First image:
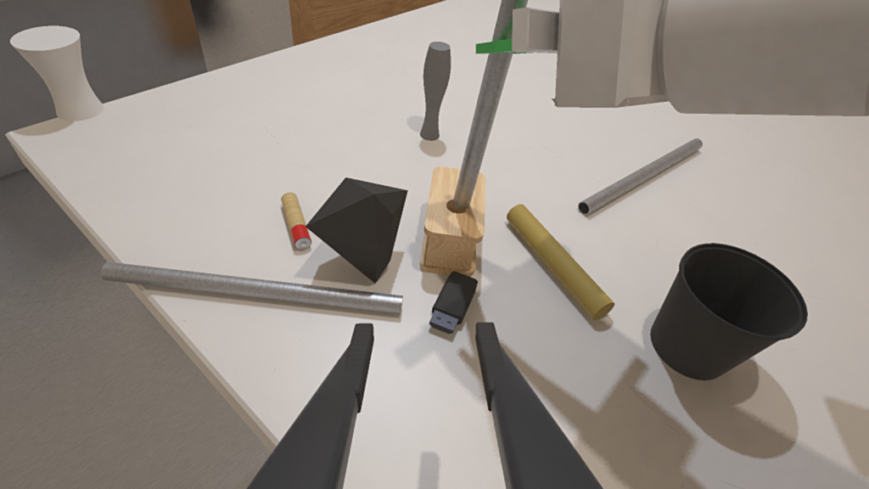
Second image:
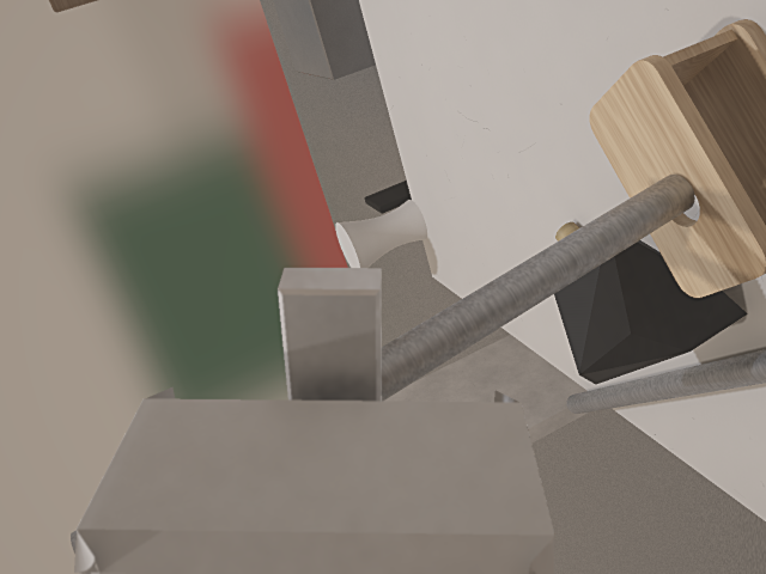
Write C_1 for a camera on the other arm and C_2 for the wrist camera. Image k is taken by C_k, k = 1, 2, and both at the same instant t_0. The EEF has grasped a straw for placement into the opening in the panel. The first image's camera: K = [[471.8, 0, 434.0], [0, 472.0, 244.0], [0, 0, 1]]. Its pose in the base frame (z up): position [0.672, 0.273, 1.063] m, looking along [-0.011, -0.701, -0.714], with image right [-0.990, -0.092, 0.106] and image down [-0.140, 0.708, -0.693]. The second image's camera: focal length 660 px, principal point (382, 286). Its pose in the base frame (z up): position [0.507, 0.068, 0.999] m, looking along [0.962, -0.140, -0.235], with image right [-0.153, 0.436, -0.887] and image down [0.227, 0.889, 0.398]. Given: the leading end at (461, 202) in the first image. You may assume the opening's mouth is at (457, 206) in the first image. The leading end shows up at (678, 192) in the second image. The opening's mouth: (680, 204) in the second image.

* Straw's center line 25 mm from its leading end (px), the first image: (469, 172)
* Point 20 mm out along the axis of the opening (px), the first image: (462, 179)
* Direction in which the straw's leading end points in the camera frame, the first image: [-0.13, 0.61, 0.78]
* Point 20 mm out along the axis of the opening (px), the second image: (619, 232)
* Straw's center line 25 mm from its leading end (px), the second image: (607, 235)
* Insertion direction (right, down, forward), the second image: [0.89, -0.40, 0.24]
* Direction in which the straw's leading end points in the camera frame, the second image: [0.83, -0.47, 0.29]
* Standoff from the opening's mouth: 0.7 mm
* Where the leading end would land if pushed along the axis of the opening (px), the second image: (680, 191)
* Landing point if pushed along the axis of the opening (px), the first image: (461, 203)
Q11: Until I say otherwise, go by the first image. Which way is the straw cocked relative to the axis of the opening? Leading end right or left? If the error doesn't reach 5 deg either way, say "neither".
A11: neither
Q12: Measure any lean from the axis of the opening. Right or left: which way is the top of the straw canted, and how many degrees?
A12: Right, 3 degrees
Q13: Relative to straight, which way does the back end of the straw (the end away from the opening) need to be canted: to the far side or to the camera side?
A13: Far side
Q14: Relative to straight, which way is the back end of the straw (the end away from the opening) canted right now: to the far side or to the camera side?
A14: Camera side
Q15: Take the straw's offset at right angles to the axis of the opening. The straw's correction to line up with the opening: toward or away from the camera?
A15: Toward
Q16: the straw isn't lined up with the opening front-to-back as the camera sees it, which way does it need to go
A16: forward, toward the camera
